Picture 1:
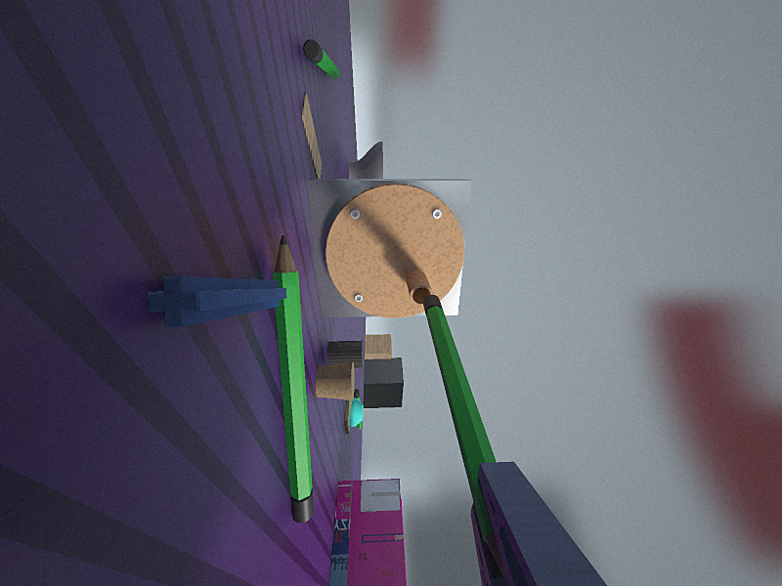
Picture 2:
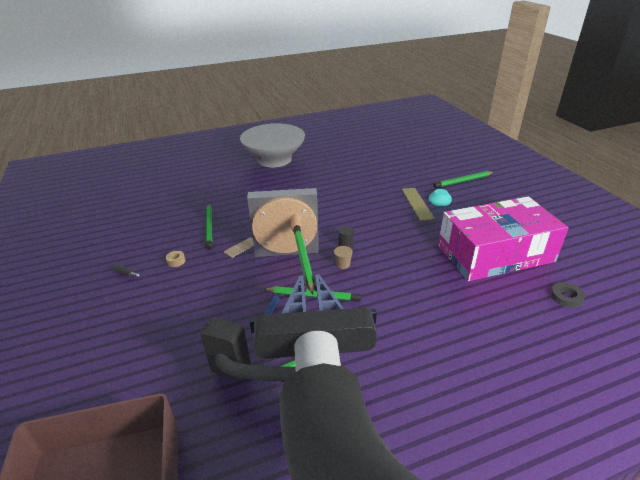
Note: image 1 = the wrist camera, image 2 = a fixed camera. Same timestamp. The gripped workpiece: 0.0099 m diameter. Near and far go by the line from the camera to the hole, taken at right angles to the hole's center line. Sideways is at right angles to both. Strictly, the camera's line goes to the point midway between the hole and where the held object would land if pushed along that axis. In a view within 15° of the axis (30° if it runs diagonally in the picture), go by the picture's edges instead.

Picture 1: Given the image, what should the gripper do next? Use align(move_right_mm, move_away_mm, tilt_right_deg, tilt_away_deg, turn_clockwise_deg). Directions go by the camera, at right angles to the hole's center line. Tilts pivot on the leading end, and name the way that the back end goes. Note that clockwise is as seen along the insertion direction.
align(-4.2, -1.8, 2, -5, 0)
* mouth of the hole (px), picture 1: (421, 295)
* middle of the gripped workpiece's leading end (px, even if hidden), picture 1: (431, 301)
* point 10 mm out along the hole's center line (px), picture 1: (424, 303)
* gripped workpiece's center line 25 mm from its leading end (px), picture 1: (438, 326)
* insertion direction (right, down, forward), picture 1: [-0.04, -0.41, 0.91]
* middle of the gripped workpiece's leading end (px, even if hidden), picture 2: (296, 228)
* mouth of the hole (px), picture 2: (296, 228)
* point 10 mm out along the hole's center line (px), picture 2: (296, 232)
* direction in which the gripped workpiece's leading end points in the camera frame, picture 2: [-0.17, -0.58, 0.79]
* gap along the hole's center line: 6.9 mm
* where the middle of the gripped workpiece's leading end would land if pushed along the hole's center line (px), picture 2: (296, 225)
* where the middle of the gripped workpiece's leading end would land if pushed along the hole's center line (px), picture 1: (429, 296)

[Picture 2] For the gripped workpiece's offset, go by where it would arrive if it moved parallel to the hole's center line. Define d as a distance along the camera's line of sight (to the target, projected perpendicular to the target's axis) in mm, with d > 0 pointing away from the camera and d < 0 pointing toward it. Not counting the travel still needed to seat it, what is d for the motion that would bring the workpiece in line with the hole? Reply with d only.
4.6

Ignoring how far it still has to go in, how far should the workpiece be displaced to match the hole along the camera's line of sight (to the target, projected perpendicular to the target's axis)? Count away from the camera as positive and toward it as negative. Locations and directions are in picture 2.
+4.6 mm
